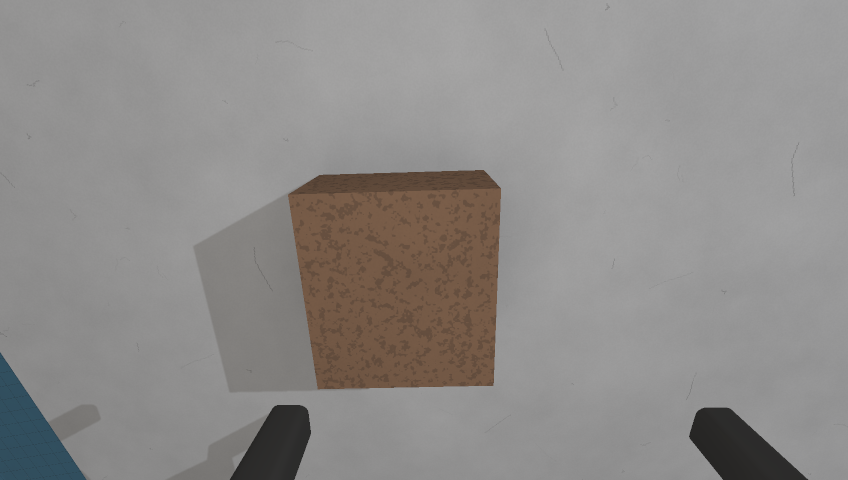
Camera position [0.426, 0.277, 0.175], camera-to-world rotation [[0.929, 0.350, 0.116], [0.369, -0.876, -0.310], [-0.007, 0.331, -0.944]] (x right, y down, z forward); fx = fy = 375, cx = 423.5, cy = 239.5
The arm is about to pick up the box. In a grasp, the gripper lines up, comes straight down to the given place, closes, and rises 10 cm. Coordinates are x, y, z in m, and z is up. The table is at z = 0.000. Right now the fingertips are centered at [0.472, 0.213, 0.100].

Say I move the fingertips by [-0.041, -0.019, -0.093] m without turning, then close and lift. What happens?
A finger hits the box on the way in.
